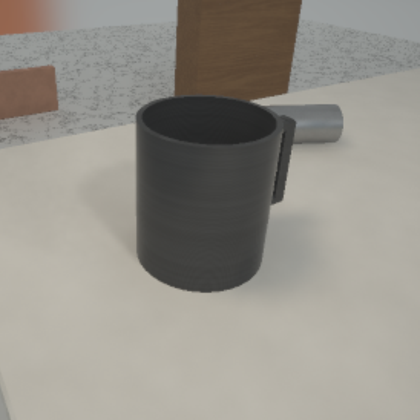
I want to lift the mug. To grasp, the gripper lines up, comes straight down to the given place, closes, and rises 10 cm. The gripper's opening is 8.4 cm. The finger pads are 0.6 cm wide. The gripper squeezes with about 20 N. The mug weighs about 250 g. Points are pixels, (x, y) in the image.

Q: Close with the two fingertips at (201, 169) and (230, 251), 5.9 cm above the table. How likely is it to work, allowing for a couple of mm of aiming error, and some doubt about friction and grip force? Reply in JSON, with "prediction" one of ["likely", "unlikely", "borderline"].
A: {"prediction": "likely"}
